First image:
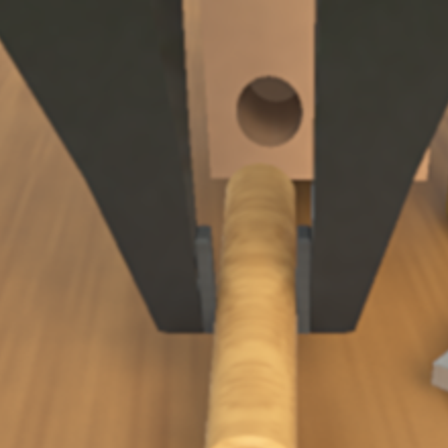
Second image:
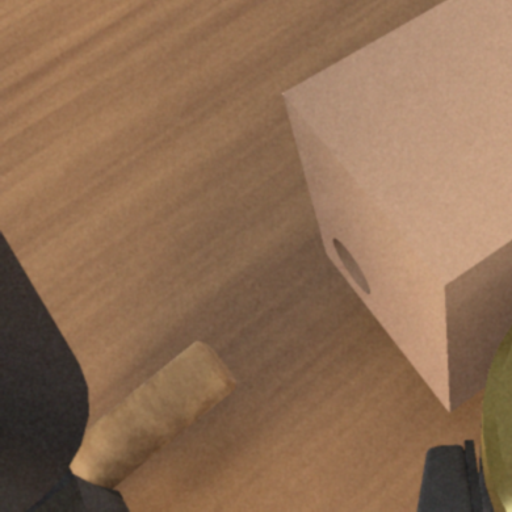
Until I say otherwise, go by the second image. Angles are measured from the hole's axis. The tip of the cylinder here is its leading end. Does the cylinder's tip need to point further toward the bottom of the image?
Yes
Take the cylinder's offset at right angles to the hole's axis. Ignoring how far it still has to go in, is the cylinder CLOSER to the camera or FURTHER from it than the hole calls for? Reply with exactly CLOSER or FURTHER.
FURTHER
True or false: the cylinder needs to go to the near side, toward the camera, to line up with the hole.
True
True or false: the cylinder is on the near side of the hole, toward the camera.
False
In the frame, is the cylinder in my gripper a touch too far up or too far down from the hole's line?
down
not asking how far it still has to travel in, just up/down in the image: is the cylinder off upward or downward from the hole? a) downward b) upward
a
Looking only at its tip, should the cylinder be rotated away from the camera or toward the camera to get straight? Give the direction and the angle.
Away from the camera, 9°
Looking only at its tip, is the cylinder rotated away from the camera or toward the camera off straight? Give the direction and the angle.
Toward the camera, 9°
